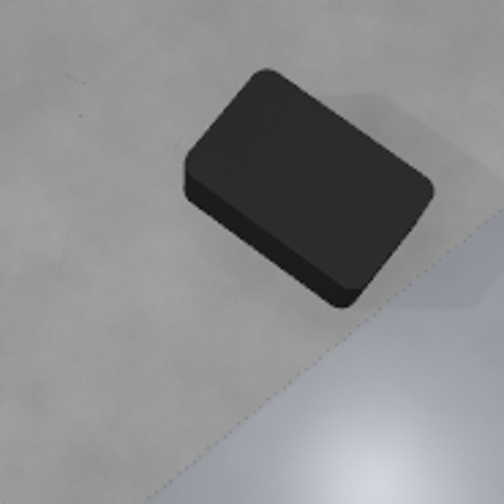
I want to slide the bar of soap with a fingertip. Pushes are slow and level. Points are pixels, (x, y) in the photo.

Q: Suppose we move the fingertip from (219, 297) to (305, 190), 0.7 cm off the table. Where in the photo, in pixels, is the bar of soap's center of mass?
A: (304, 189)

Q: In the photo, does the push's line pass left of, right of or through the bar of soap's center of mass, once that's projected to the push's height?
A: Through it

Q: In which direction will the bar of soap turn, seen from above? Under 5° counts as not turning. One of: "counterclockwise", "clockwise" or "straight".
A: straight
